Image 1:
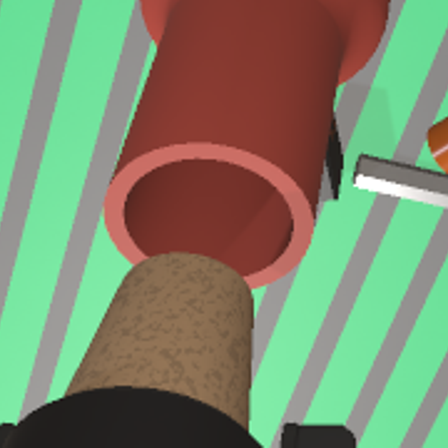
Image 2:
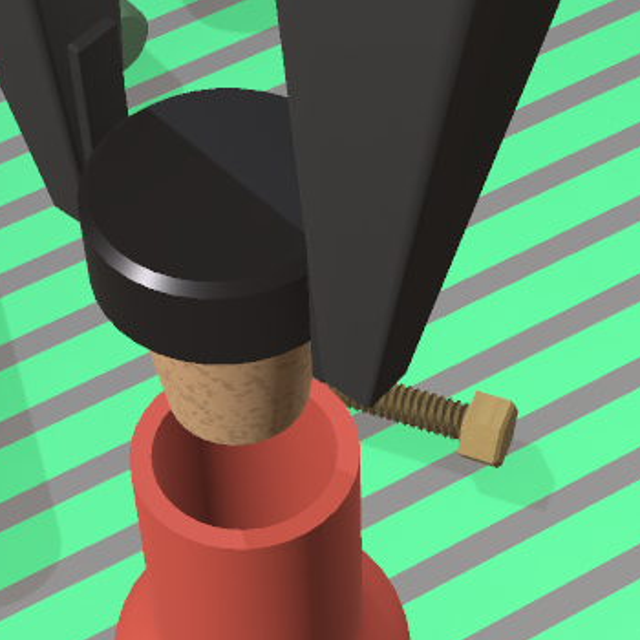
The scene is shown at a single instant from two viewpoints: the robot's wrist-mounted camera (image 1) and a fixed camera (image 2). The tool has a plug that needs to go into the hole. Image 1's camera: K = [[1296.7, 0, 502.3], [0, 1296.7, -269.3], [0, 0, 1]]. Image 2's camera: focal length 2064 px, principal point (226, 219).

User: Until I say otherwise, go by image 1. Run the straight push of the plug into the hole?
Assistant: Yes. It's lined up and straight, so push it straight in.
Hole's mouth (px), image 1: (208, 221)
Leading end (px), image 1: (186, 300)
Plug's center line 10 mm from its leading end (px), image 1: (164, 386)
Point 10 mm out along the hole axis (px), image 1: (189, 296)
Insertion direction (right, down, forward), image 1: [0.00, -0.46, 0.89]
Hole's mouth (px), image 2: (244, 451)
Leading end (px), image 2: (238, 386)
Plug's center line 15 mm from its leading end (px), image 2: (229, 287)
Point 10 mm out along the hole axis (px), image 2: (239, 391)
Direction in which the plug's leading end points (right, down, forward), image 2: [0.06, 0.67, 0.74]
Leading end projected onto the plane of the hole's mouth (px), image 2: (244, 449)
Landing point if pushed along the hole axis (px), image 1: (207, 220)

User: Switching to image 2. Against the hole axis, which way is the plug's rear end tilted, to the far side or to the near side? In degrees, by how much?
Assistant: 0.2° to the far side
